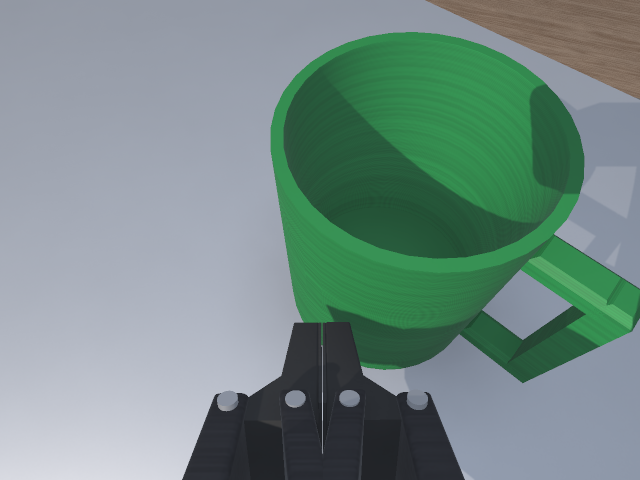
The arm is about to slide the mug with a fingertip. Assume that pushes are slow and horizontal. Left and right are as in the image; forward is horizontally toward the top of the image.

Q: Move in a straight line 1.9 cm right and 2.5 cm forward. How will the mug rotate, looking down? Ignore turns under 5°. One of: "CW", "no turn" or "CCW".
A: no turn

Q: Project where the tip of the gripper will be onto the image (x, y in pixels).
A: (378, 273)

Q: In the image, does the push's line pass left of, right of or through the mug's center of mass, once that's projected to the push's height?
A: Through it
